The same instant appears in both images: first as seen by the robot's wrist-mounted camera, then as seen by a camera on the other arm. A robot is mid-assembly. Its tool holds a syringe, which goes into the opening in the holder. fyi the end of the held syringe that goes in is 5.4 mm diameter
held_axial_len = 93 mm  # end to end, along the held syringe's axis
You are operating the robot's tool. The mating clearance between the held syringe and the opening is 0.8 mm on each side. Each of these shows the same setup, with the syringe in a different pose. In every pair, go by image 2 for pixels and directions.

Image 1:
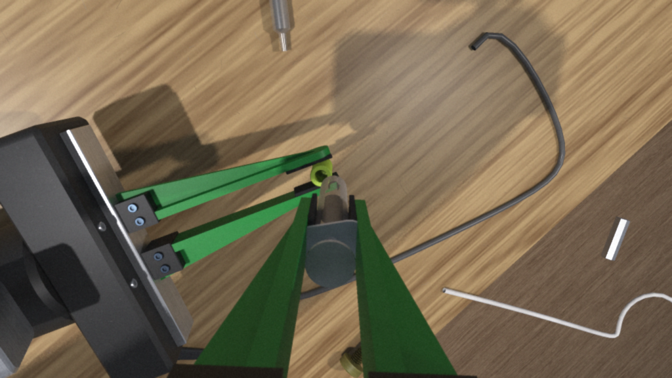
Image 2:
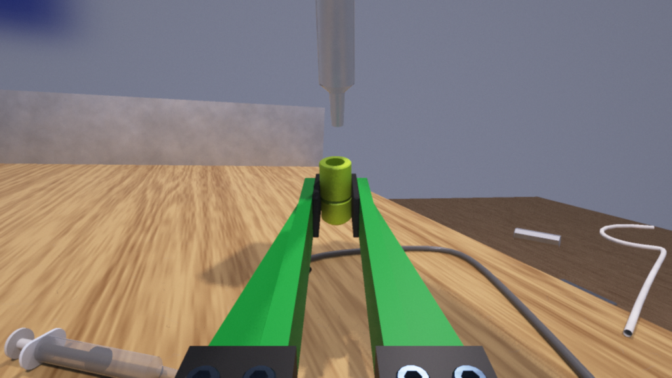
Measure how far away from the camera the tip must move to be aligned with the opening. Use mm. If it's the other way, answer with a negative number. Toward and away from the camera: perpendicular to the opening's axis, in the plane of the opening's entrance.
-7.1
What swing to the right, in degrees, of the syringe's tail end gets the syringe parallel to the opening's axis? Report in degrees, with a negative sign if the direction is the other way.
0
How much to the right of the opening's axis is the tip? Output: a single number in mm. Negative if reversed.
1.2
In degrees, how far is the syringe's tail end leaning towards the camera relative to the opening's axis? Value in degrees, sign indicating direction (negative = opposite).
0
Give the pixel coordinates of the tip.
[337, 125]
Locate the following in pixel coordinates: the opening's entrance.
[335, 161]

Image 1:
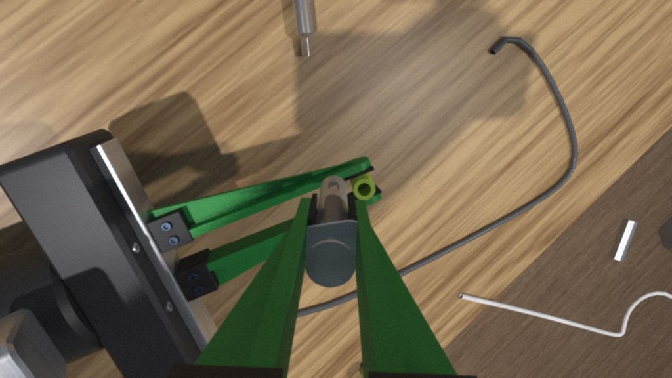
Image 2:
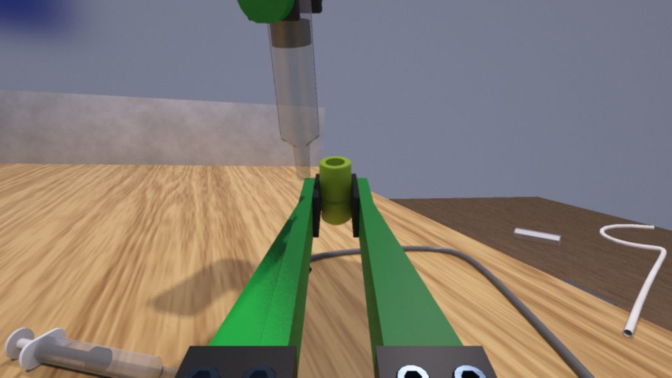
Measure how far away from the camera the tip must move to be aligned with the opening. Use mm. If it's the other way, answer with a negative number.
12.2
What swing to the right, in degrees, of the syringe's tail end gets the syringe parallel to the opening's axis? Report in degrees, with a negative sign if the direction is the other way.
1
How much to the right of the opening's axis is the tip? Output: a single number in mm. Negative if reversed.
-10.9
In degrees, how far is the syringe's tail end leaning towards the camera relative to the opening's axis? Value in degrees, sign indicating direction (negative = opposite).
2
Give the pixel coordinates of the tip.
[303, 177]
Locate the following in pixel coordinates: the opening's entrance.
[335, 161]

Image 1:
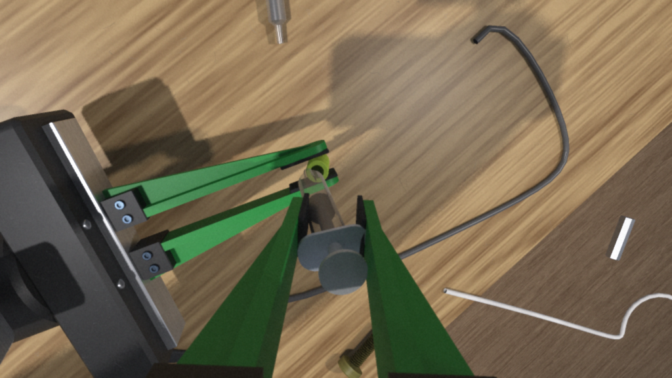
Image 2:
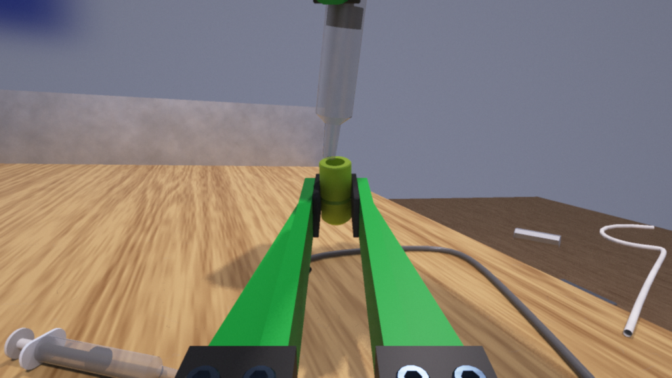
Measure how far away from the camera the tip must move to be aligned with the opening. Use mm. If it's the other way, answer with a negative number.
4.0
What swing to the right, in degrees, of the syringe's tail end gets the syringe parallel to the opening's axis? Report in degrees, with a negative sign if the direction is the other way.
-8
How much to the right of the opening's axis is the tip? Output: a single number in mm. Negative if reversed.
-2.1
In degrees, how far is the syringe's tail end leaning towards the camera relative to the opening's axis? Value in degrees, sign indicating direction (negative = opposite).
-8
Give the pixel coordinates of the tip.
[328, 157]
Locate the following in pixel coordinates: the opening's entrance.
[335, 161]

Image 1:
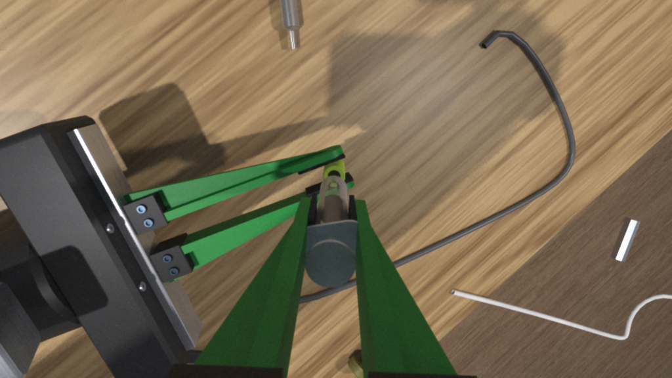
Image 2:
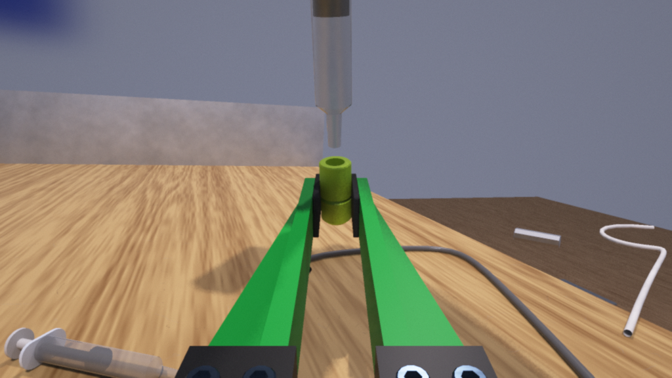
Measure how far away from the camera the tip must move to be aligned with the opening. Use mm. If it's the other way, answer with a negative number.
0.0
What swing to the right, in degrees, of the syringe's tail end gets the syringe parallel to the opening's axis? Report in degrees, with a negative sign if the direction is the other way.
0
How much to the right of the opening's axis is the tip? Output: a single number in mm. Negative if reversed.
0.0
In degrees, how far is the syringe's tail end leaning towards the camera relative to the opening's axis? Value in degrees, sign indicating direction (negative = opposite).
0
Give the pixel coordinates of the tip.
[334, 145]
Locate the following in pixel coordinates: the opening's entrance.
[335, 161]

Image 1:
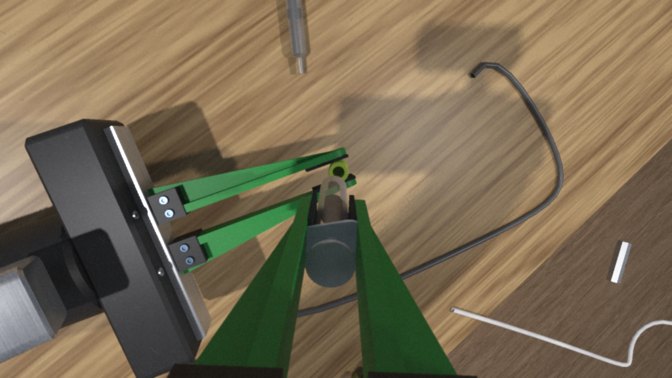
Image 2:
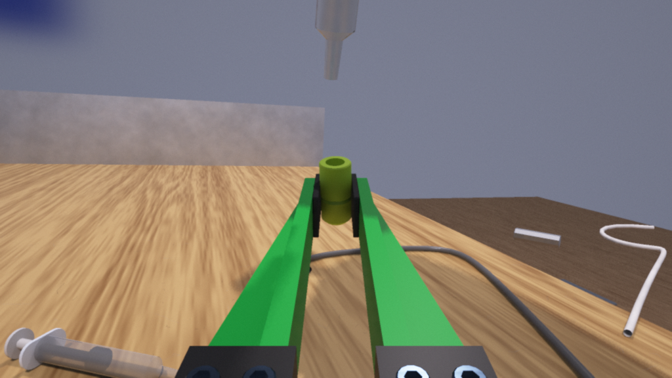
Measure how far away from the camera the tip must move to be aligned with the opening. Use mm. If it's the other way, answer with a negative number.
2.1
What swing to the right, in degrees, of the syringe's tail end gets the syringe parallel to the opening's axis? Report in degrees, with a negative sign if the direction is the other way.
-7
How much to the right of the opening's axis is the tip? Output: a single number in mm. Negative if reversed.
-0.8
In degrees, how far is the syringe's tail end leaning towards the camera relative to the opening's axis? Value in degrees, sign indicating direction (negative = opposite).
2
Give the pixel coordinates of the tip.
[330, 78]
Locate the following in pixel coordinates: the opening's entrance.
[335, 161]
